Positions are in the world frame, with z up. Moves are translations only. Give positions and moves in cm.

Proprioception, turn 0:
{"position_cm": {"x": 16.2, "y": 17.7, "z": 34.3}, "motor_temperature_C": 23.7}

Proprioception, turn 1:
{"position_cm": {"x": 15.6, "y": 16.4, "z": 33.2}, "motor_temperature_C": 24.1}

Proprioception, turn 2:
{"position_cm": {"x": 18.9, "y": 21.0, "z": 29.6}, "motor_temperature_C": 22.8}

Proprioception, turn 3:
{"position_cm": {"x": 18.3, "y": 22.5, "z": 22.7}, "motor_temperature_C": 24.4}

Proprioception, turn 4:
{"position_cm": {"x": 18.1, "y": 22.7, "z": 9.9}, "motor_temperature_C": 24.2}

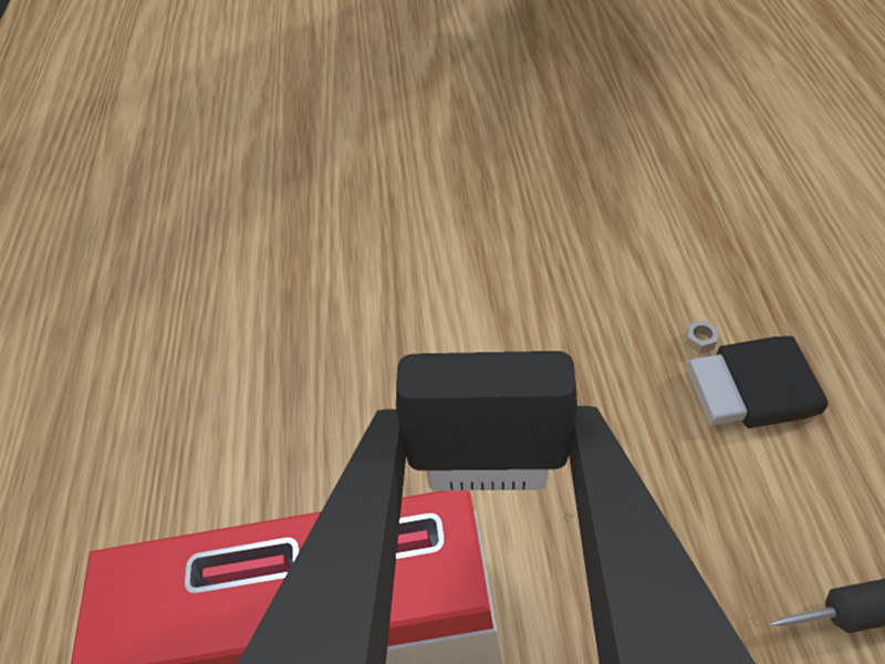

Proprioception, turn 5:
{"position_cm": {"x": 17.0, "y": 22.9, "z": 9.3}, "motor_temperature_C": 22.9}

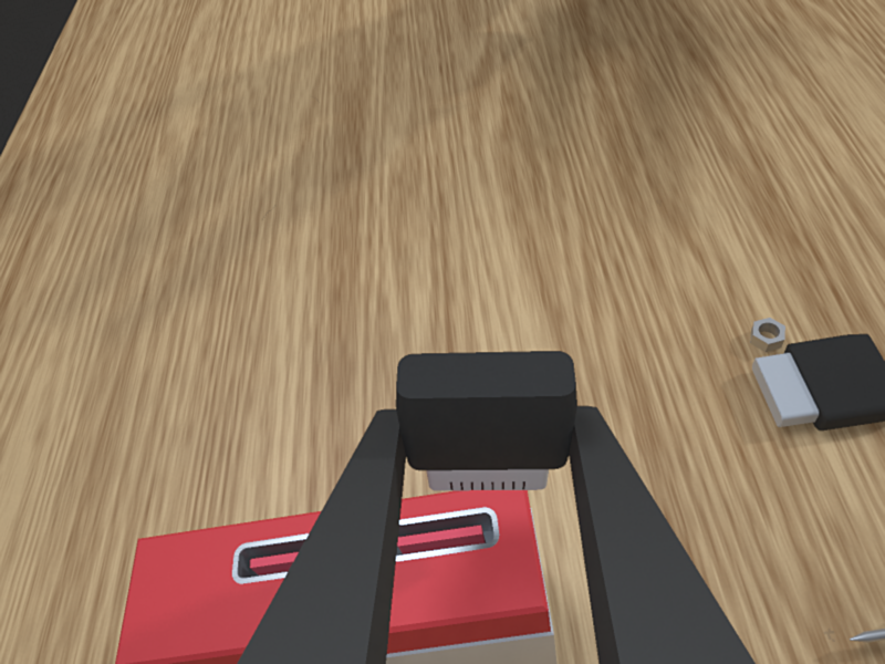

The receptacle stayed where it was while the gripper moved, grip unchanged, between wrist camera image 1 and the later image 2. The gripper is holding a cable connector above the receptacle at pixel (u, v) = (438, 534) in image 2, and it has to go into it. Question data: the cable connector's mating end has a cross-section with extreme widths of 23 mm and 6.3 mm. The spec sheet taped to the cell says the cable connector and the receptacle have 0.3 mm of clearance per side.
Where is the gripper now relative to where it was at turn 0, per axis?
{"x": 0.8, "y": 5.2, "z": -25.0}
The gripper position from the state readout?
{"x": 17.0, "y": 22.9, "z": 9.3}
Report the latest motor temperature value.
22.9 C
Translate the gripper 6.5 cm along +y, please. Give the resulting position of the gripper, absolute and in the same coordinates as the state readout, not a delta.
{"x": 17.0, "y": 29.4, "z": 9.3}
